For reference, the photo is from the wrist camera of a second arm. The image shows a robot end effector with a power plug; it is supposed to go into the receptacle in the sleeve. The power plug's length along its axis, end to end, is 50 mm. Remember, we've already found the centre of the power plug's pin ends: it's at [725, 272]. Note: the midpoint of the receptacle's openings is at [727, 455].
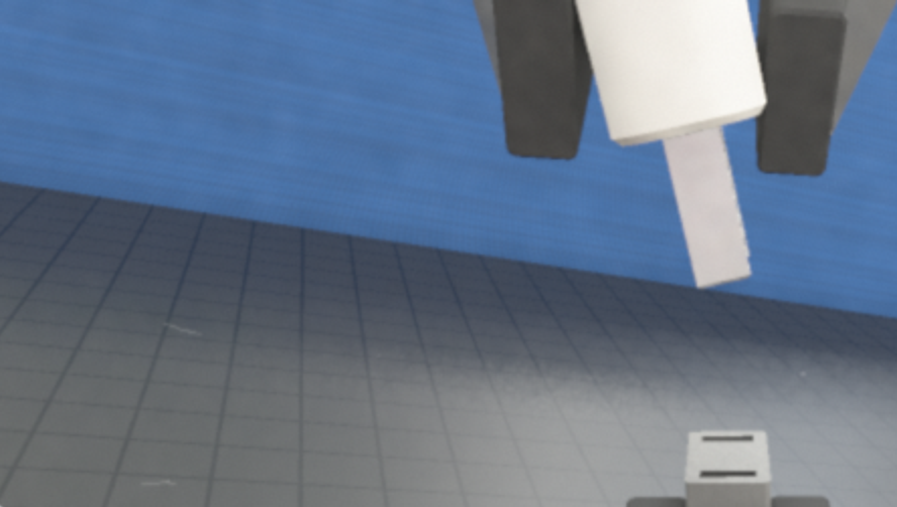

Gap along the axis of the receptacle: 23.8 mm
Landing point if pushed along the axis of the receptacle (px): [726, 454]
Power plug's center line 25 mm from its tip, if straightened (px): [723, 50]
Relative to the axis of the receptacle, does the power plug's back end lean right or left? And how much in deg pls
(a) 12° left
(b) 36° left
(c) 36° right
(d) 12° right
a
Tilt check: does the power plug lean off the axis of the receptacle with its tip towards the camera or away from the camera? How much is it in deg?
Towards, 1°
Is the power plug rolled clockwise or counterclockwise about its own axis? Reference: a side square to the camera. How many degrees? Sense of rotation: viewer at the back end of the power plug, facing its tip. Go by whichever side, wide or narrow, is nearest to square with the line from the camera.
Clockwise, 3°
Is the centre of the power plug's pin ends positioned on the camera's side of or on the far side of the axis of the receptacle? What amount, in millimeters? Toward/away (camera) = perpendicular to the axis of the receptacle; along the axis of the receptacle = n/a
Far side, 0.5 mm
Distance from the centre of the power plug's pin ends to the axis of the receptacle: 0.5 mm
